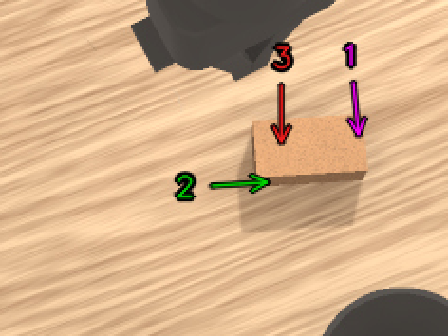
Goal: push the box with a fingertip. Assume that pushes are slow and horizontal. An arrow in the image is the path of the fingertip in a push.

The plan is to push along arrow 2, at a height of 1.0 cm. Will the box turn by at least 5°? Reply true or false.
true
